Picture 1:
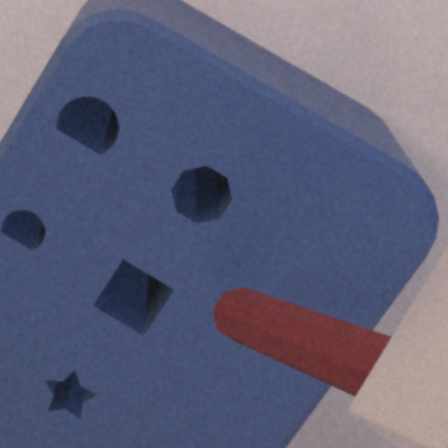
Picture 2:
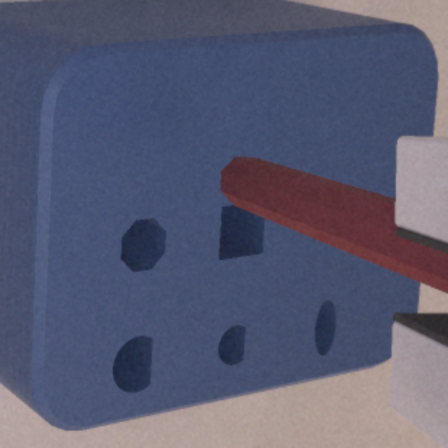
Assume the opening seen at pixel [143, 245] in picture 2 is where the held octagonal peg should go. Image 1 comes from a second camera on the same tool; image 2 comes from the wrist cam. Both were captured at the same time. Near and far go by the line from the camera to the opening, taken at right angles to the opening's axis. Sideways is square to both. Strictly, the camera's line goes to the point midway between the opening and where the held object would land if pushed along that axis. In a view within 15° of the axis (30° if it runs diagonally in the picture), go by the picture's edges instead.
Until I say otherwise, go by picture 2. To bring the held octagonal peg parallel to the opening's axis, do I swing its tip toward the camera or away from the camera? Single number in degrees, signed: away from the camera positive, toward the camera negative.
-22

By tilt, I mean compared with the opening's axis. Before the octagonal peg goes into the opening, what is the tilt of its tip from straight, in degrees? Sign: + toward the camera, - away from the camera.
-22°
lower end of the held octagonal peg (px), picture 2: (243, 181)

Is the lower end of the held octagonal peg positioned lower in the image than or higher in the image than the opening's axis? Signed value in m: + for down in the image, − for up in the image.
-0.0154

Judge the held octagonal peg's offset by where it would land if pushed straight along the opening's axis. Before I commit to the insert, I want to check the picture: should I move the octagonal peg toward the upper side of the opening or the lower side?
Move it toward the lower side in the picture.
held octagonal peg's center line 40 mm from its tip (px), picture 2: (367, 224)
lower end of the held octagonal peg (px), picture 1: (238, 313)
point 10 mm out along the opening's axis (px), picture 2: (183, 266)
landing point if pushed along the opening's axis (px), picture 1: (235, 290)
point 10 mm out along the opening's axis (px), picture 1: (202, 212)

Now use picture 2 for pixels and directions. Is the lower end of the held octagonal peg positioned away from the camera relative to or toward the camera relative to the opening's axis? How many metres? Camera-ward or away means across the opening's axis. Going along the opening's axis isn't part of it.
away, 0.0037 m

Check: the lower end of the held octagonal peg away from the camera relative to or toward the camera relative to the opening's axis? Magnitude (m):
away, 0.0037 m
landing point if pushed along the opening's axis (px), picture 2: (199, 163)
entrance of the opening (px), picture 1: (201, 194)
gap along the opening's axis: 0.0103 m
